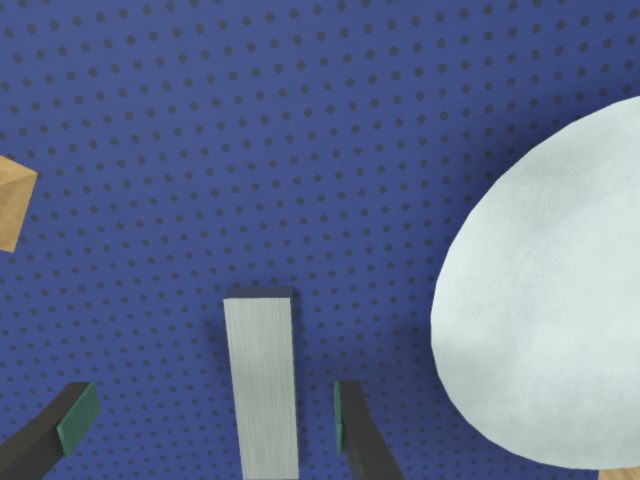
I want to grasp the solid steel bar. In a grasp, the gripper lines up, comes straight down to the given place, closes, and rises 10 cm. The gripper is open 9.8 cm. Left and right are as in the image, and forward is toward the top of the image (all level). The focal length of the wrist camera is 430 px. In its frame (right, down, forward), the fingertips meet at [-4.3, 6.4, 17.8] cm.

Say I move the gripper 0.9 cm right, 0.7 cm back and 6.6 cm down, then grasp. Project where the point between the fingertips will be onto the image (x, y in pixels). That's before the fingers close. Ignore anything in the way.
[260, 324]

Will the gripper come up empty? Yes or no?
Yes

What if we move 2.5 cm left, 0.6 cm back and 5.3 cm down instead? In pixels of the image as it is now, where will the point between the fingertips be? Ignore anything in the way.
[193, 336]

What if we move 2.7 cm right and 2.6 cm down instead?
[286, 357]

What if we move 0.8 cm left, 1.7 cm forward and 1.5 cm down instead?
[201, 338]
